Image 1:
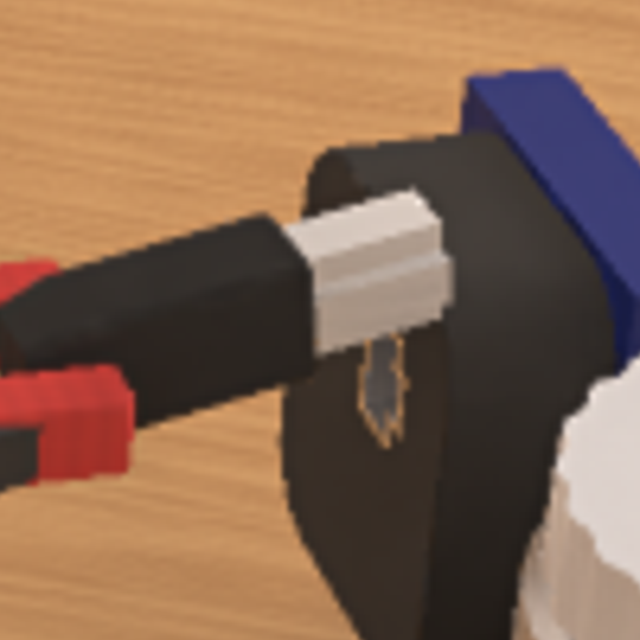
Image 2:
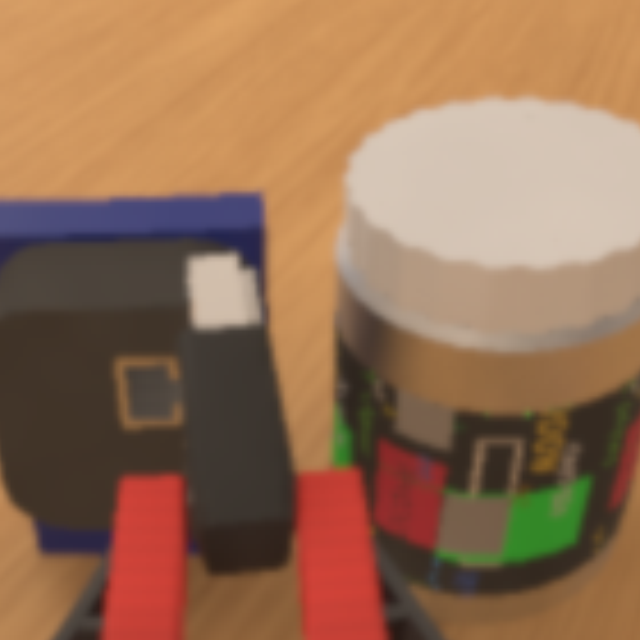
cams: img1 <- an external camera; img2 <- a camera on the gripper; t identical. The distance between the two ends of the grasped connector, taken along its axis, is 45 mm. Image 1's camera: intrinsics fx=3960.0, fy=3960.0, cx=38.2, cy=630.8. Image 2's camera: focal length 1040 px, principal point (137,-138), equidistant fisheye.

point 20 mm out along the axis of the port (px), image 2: (141,484)
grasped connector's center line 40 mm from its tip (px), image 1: (59,362)
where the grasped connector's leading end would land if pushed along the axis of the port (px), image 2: (213,280)
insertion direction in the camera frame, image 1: [0.96, -0.13, 0.26]
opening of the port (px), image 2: (149,393)
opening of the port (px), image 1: (380,374)
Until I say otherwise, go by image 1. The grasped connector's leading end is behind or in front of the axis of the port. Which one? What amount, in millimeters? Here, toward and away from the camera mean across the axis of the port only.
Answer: in front, 21.0 mm
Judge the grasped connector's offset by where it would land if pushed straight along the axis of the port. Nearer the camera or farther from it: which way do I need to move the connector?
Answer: Farther from it.
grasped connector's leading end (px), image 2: (213,285)
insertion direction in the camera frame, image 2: [0.06, -0.21, 0.98]
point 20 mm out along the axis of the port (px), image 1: (201,396)
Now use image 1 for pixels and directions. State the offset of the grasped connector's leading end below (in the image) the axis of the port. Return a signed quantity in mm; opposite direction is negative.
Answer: -11.8
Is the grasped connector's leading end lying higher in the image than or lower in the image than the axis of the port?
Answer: higher
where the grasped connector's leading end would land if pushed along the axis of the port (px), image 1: (439,252)
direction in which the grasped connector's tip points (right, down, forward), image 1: [0.93, -0.29, 0.23]
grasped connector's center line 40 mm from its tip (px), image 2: (243,513)
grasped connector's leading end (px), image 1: (428,253)
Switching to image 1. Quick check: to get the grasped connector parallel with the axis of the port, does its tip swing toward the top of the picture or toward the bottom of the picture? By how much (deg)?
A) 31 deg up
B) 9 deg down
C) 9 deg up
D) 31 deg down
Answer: B
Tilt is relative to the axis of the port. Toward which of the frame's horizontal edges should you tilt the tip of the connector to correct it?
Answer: Toward the bottom edge
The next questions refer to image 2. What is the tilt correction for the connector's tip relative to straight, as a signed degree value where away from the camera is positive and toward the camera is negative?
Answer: +8°
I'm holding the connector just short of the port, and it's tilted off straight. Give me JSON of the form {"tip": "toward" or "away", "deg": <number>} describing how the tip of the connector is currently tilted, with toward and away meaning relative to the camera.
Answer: {"tip": "toward", "deg": 8}
